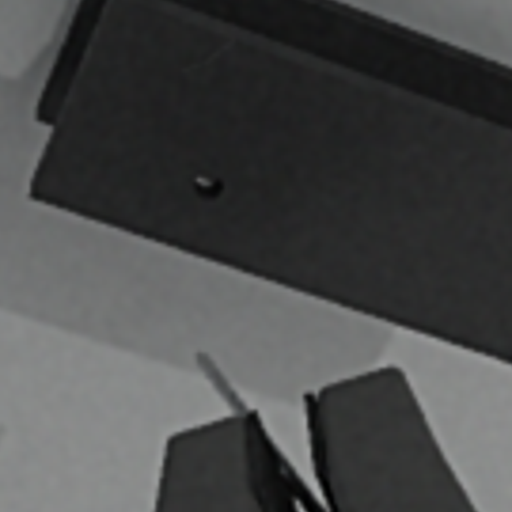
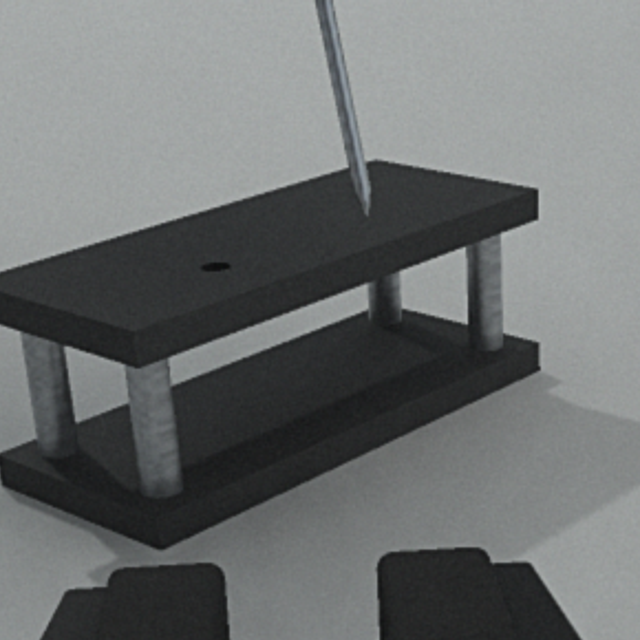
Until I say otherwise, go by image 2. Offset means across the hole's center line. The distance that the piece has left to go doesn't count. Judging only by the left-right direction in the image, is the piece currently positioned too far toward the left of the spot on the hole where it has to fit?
No
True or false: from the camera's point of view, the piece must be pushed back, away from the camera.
True
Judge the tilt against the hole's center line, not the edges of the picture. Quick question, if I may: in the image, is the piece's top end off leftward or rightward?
It is off 7.5° leftward.
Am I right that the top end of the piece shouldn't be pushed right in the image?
No
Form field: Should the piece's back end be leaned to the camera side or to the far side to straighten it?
The back end should be leaned 16.8° to the camera side.
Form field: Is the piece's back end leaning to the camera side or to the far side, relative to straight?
The back end leans 16.8° to the far side.
